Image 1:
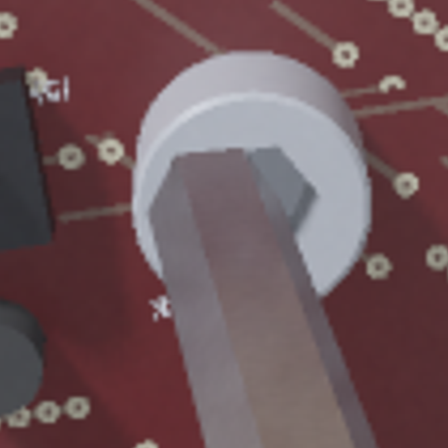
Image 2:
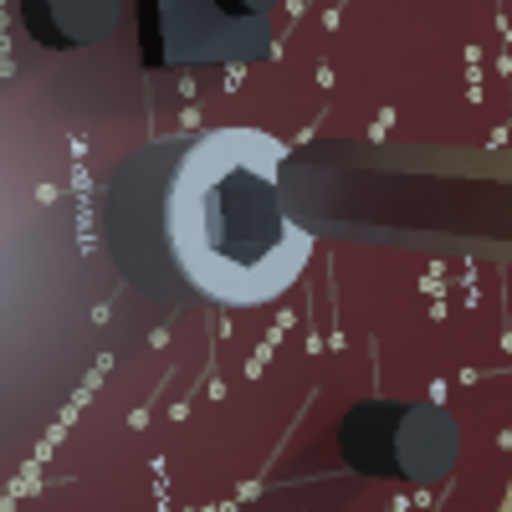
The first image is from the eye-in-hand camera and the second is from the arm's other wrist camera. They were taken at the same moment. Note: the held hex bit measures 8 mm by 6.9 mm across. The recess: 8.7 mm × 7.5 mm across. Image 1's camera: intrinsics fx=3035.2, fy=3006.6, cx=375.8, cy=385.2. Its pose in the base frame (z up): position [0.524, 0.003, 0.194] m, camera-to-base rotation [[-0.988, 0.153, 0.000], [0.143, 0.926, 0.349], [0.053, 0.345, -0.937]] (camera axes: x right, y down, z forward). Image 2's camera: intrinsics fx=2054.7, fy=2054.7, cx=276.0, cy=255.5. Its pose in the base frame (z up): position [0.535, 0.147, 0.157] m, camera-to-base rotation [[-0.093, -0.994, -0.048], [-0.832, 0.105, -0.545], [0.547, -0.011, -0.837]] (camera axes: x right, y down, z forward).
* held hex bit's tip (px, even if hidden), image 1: (213, 203)
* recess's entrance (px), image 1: (252, 208)
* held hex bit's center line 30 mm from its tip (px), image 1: (271, 385)
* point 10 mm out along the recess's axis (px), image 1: (255, 257)
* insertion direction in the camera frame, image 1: [-0.05, -0.34, 0.94]
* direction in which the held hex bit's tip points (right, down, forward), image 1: [-0.15, -0.36, 0.92]
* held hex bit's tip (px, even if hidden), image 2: (309, 186)
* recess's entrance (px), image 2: (243, 217)
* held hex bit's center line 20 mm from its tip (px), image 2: (458, 201)
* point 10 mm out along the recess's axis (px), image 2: (312, 213)
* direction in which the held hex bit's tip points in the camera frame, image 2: [-0.52, -0.08, 0.85]
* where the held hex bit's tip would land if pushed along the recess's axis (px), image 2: (267, 189)
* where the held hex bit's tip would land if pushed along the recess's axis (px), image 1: (212, 174)

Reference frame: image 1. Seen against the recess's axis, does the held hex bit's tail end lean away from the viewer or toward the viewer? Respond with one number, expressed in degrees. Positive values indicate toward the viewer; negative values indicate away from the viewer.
-1

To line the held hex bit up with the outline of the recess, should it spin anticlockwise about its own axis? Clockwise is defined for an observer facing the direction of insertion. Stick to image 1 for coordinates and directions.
yes

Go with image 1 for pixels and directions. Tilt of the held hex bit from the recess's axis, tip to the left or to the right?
left

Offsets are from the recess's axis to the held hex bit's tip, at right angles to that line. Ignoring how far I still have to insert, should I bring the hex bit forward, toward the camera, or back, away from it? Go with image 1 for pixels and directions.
I should bring it back.
